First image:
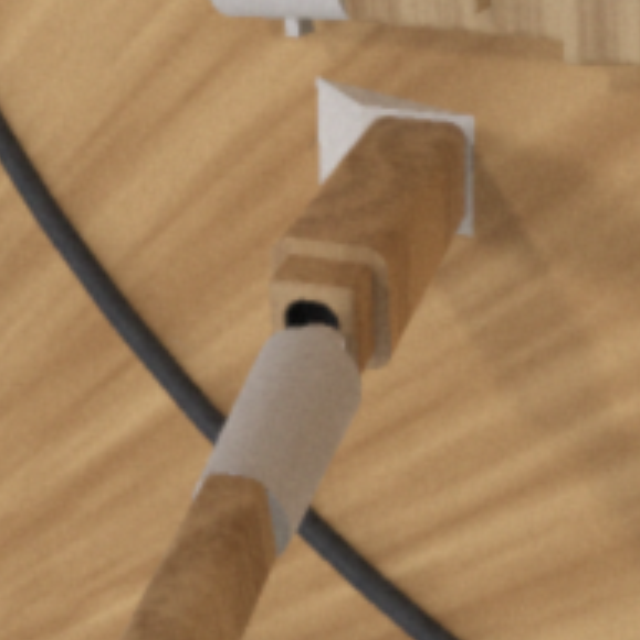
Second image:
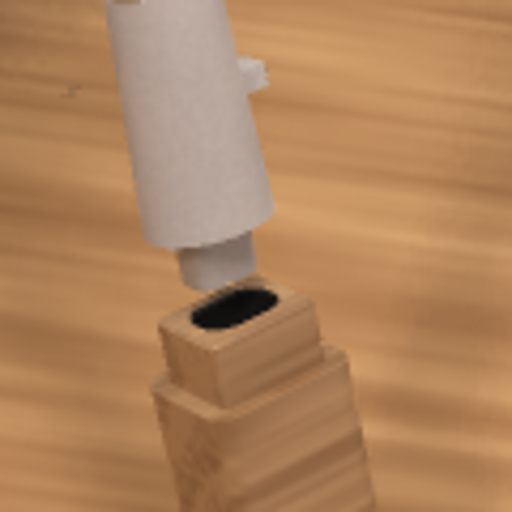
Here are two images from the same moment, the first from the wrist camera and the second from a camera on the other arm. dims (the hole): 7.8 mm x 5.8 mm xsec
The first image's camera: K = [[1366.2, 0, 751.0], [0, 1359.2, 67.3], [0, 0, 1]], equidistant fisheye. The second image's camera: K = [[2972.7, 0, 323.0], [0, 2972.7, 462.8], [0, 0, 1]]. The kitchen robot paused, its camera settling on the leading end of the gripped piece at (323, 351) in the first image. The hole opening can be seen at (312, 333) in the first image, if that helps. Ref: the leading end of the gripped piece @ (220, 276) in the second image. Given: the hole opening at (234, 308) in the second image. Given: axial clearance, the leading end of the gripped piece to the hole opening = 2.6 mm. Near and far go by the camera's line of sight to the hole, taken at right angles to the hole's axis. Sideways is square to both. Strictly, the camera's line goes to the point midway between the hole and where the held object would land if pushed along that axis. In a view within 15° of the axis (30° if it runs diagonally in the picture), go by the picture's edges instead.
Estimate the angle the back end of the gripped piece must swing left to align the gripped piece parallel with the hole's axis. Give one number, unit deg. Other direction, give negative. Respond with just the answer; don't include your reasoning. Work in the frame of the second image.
1
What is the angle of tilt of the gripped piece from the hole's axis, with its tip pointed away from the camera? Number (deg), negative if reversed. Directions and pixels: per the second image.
-3
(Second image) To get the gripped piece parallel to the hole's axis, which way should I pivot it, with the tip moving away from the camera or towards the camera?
Away
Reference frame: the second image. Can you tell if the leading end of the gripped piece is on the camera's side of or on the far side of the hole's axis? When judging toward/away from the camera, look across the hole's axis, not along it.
Far side
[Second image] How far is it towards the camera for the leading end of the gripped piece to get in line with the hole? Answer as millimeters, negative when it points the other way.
2.1
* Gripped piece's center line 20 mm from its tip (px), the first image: (268, 462)
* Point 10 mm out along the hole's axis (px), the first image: (282, 380)
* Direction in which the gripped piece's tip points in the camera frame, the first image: [0.00, -0.35, 0.94]
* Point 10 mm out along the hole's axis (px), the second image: (212, 212)
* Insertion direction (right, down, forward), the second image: [0.18, 0.86, 0.48]
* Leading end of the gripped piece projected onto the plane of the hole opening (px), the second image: (226, 301)
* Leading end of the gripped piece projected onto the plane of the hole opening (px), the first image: (330, 339)
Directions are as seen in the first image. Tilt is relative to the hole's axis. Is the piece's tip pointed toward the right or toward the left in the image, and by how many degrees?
Toward the left, 3°
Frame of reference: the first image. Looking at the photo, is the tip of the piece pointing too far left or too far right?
It's pointing too far left.
